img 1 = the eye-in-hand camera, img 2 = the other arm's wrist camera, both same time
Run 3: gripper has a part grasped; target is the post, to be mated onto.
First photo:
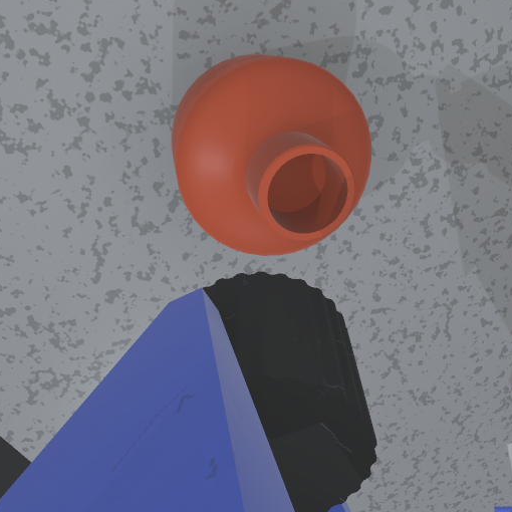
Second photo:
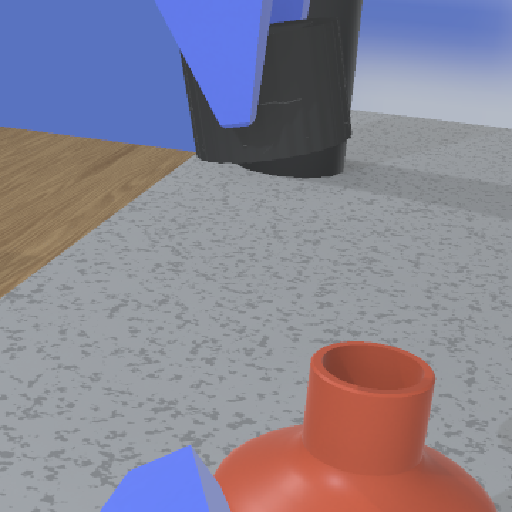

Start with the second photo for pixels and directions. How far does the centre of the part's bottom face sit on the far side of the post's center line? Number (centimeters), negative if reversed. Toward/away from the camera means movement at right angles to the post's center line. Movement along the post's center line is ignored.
0.25
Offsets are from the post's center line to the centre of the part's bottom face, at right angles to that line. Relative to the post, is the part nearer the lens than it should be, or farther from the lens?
Farther
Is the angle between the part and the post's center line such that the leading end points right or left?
Right
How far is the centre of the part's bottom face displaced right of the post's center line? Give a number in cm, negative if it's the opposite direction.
-2.46
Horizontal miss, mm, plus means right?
-24.6 mm
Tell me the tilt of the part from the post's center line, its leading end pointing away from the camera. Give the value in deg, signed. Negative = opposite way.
0
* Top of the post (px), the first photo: (308, 194)
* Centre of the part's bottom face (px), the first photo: (259, 345)
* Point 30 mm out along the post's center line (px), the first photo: (353, 240)
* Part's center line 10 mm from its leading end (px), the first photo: (260, 390)
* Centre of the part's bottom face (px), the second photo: (273, 144)
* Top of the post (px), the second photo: (372, 366)
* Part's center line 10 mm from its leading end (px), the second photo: (266, 92)
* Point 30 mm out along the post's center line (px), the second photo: (392, 225)
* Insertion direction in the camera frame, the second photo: [-0.08, 0.94, 0.34]
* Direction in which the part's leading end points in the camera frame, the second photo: [0.14, 0.94, 0.30]
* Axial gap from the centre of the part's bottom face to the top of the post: 4.29 cm
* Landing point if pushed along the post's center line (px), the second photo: (254, 346)
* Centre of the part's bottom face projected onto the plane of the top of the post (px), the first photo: (224, 247)
